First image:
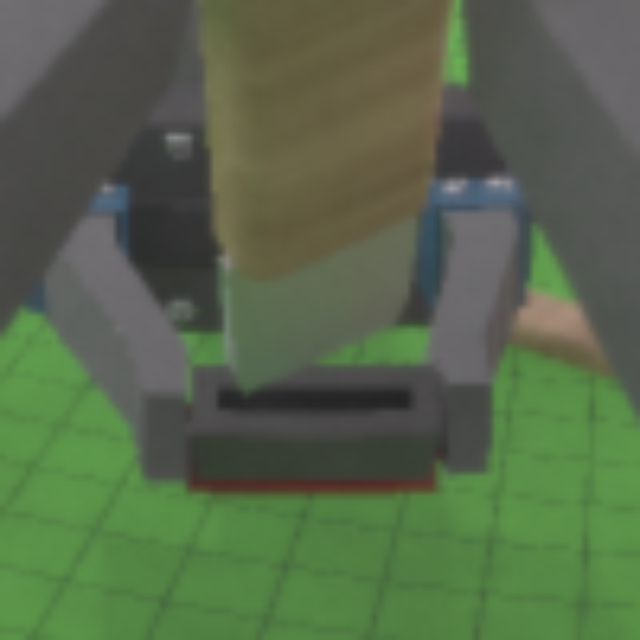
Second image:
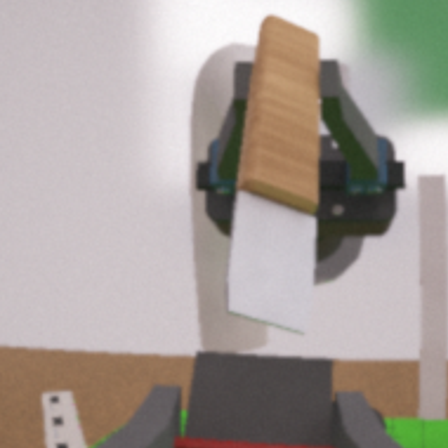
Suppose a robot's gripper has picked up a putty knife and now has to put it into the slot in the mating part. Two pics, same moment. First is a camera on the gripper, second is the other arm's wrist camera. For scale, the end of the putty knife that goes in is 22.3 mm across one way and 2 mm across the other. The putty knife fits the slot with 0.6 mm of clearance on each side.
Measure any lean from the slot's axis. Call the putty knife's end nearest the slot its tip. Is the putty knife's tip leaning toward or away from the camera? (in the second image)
It's leaning away from the camera.

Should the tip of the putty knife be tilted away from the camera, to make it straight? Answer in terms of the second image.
No

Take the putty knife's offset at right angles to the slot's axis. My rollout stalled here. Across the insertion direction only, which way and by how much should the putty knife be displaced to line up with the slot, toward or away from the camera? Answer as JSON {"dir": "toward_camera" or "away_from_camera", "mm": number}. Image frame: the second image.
{"dir": "away_from_camera", "mm": 2}

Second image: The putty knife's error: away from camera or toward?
Toward the camera.
